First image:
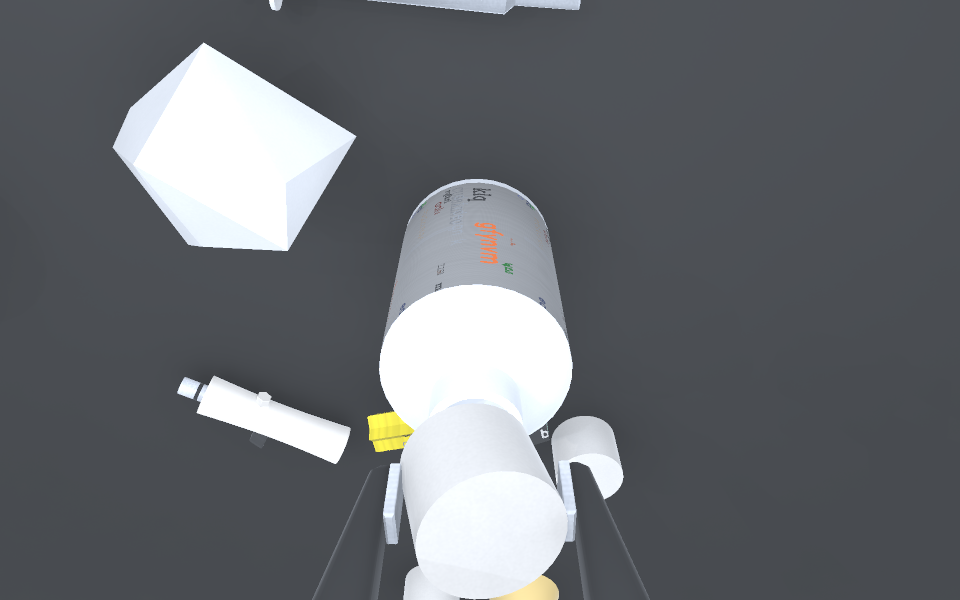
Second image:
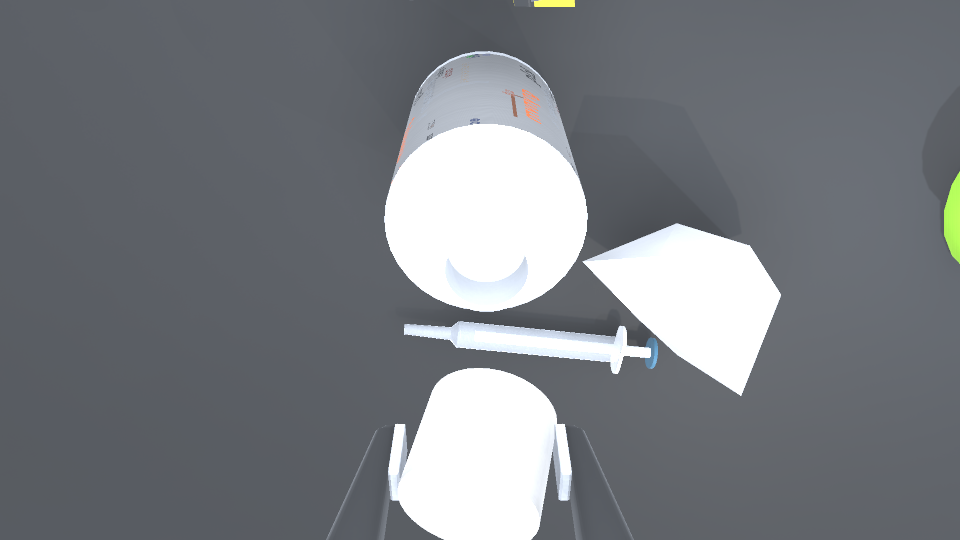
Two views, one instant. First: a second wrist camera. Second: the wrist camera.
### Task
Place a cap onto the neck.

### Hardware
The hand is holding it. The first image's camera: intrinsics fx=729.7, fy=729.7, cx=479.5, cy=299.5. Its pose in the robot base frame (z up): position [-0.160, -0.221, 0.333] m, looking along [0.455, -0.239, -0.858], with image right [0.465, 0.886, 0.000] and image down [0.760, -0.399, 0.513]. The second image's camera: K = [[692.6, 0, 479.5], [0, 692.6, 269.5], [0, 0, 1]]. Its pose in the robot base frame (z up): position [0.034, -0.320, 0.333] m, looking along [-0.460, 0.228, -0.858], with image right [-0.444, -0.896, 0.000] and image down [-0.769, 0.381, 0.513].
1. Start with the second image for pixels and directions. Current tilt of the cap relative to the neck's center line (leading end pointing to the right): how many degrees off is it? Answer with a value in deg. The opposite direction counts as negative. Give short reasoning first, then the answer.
Leading end at (493,412)
20 mm back along its center line: (472,488)
If it were straight, that would be at (494,481)
The difference has a component of 22.2 px to the left
At about 4.97 px/mm, that's 22.2 / 4.97 = 4.5 mm
Its back end leans asin(4.5 / 20) = 13° that way, so its leading end points to the right
Answer: 13
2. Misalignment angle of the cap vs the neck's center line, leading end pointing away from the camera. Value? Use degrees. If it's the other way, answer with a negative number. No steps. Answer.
-8
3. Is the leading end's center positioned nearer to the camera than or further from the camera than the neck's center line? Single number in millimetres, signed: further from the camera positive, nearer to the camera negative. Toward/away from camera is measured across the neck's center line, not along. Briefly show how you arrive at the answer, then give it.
The second image: leading end at (493,412), neck at (486,270)
The first image: leading end at (466,461), neck at (475,429)
Let g be the gap along the axis, d the offset away from the second image's camera, and s the offset to the right in the second image
s ≈ 0.9 mm
In the second image it looks 31.8 mm out along the axis: 0.51 g + 0.86 d = 31.8
In the first image it looks 6.8 mm out along the axis: 0.66 g - 0.75 d + 0.04 s = 6.8
Solving: g = 31.2 mm, d = 18.5 mm
Answer: 18.5
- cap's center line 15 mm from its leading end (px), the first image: (481,504)
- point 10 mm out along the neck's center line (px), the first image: (475,455)
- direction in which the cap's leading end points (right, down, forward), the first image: [-0.22, -0.37, 0.90]
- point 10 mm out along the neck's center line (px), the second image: (487,292)
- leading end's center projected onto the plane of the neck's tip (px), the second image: (491,330)
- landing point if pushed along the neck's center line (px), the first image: (468,374)
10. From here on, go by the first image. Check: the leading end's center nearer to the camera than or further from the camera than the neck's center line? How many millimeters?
18.2 mm nearer
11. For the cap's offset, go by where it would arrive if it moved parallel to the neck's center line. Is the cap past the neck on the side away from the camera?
No
